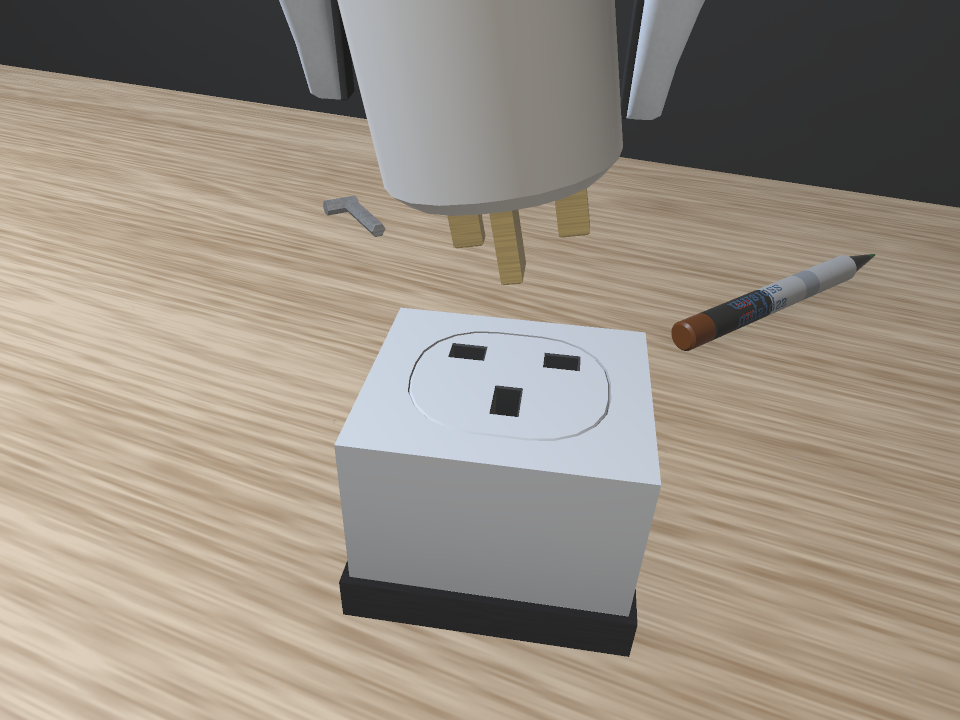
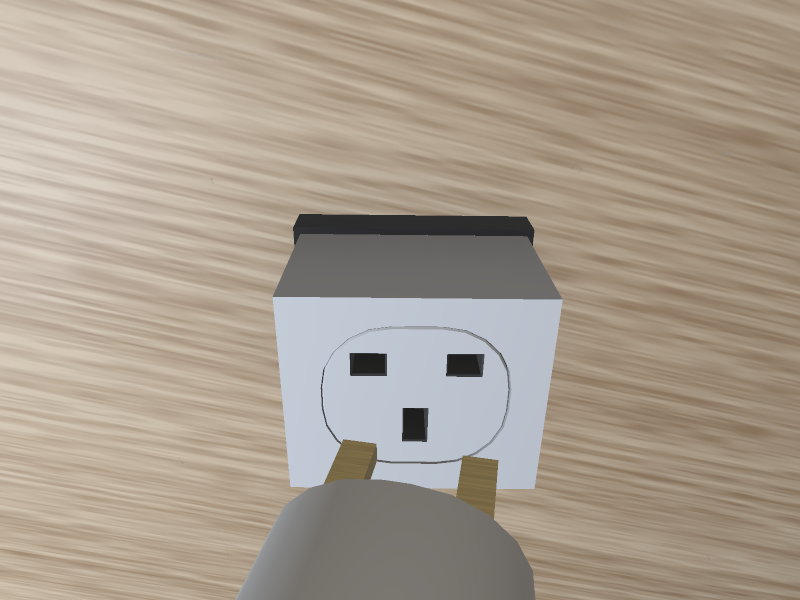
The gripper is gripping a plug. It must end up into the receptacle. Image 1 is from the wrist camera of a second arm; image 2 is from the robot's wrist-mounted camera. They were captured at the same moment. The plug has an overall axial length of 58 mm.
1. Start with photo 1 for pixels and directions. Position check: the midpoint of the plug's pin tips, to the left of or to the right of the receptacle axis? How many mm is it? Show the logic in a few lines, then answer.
Tip at x=517, y=258, receptacle at x=510, y=380
Gap along the axis ≈ 29.9 mm
Pushed straight in, it lands at x=509, y=381
Its miss has a component of 1.1 px left
Scale that way ≈ 4.52 px/mm
Offset = 1.1 / 4.52 = 0.2 mm
=> 0.2 mm left

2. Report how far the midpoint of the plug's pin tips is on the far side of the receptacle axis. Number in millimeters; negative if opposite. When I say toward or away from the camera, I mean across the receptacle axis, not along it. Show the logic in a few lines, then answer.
Photo 1: tip at x=517, y=258, receptacle at x=510, y=380
Photo 2: tip at x=418, y=495, receptacle at x=415, y=399
Let g be the gap along the axis, d the offset away from photo 1's camera, and s the offset to the right in photo 1
s ≈ -0.2 mm
In photo 1 it looks 24.0 mm out along the axis: 0.81 g + 0.59 d = 24.0
In photo 2 it looks 17.9 mm out along the axis: 0.59 g - 0.81 d - 0.01 s = 17.9
Solving: g = 29.9 mm, d = -0.3 mm
=> -0.3

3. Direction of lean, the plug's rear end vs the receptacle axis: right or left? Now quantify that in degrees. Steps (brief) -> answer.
Tip at x=517, y=258
30 mm back along its center line: x=494, y=101
If it were straight, that would be at x=528, y=100
The difference has a component of 34.6 px left
At about 5.79 px/mm, that's 34.6 / 5.79 = 6.0 mm
Its rear end leans asin(6.0 / 30) = 12° that way, so its tip points right
=> 12° left

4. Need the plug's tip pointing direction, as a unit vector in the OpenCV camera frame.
[0.17, 0.83, 0.53]

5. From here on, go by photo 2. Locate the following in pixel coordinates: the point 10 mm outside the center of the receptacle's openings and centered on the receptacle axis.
x=416, y=426

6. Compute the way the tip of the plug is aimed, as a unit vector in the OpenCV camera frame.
[0.20, -0.43, 0.88]

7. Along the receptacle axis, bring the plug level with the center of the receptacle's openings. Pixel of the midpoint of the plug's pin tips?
x=414, y=401

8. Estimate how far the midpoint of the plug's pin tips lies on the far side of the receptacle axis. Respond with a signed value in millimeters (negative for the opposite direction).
0.4

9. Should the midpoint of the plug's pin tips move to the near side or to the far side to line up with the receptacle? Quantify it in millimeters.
0.4 mm to the near side
